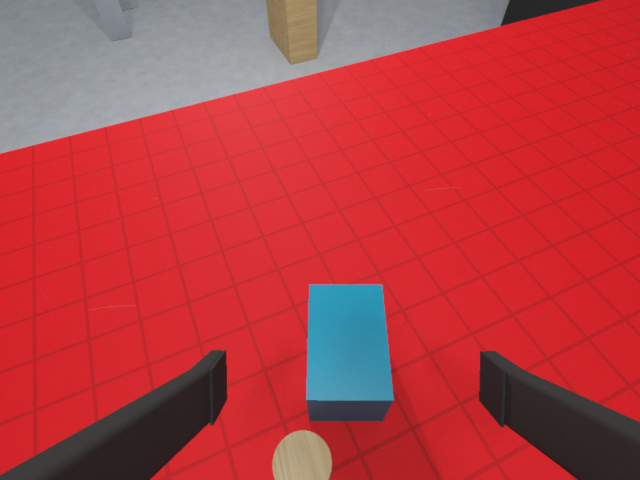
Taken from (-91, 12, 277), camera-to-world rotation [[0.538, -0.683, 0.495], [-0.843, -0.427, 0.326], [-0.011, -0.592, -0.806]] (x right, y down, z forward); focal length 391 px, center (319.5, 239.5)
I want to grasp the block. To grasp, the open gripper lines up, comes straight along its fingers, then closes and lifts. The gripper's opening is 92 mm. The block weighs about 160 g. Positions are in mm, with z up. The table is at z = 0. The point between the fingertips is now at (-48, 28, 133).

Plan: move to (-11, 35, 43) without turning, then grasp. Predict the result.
It's held firmly, and lifts cleanly.

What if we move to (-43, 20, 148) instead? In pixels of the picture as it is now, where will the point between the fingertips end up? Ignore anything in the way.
(381, 360)

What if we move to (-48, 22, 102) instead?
(359, 404)

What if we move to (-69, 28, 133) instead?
(321, 429)
